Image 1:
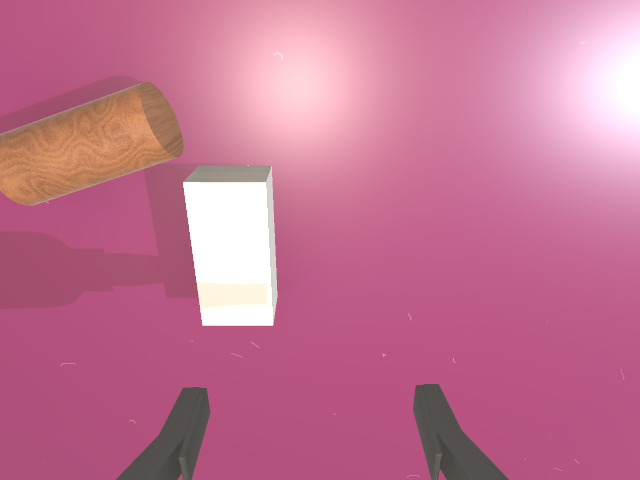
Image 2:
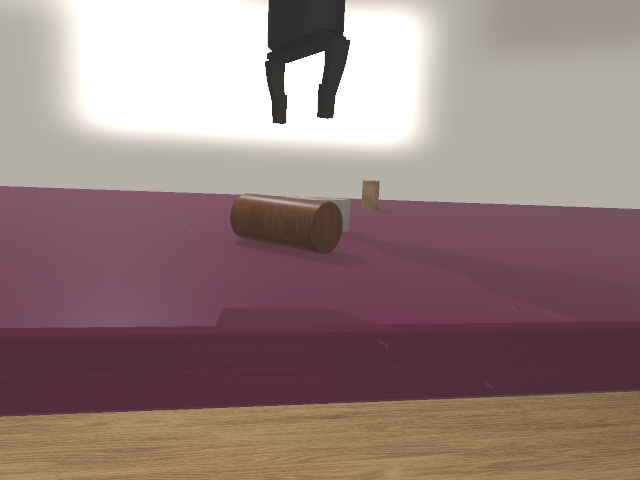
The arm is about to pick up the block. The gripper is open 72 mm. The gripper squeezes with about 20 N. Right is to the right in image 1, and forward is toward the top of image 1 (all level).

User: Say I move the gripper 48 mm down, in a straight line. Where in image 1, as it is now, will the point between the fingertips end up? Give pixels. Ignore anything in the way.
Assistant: (312, 318)

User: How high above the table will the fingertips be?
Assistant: 49 mm

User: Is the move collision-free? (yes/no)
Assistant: yes

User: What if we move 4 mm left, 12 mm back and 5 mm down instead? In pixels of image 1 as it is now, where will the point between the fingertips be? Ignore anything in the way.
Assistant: (300, 413)

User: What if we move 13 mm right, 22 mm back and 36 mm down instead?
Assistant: (341, 372)
